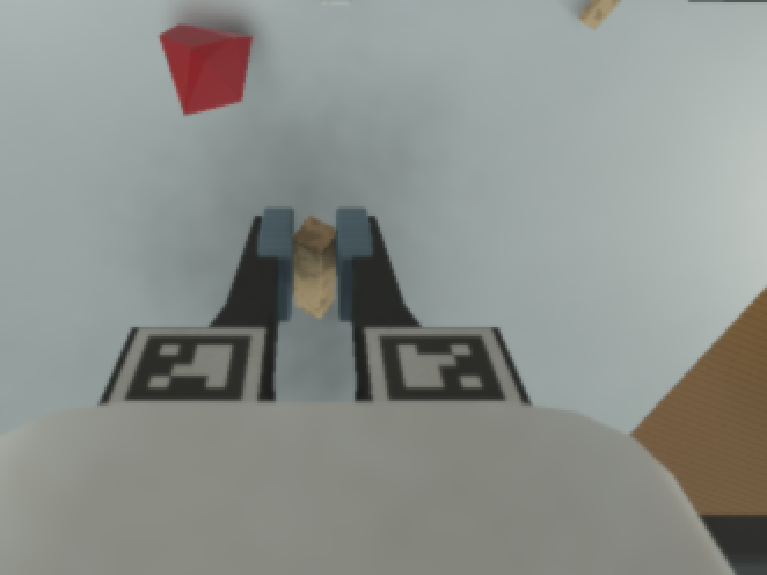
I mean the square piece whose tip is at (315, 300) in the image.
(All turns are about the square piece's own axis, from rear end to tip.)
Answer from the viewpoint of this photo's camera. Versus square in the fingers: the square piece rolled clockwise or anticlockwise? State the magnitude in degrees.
Clockwise, 31°
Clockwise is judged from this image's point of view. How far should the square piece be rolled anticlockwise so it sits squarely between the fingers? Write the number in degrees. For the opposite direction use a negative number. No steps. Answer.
31
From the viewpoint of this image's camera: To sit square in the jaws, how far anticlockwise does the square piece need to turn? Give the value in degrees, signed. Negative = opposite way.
31
